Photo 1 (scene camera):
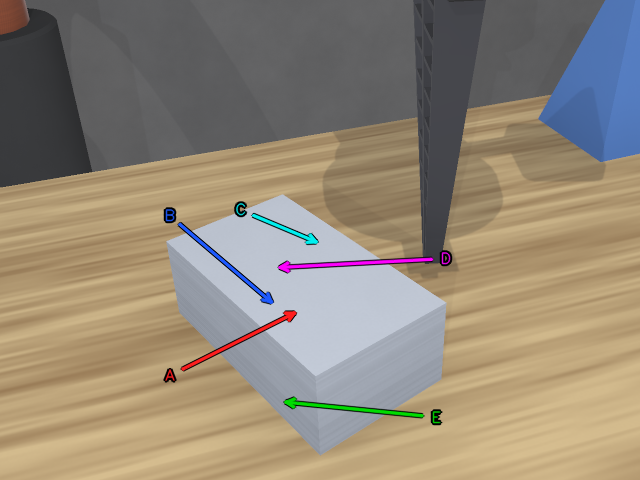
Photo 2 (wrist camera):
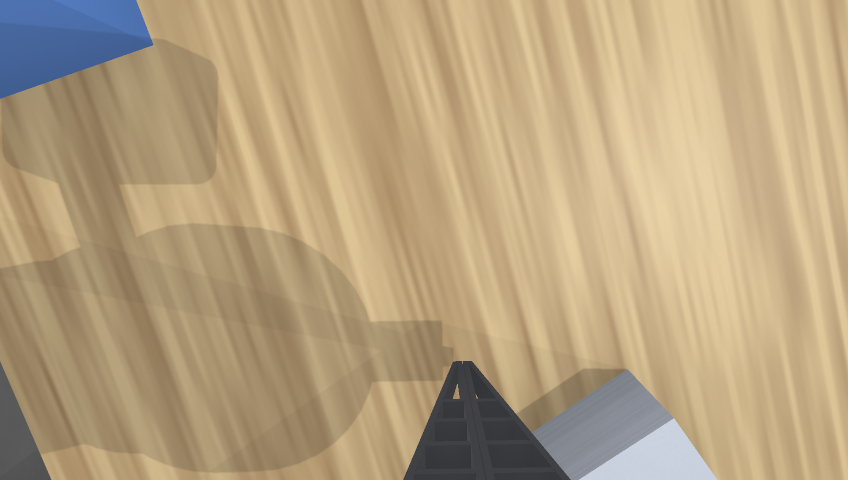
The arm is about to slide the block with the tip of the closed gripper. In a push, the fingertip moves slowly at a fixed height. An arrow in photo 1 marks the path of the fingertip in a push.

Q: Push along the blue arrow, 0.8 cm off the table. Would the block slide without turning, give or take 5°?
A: Yes
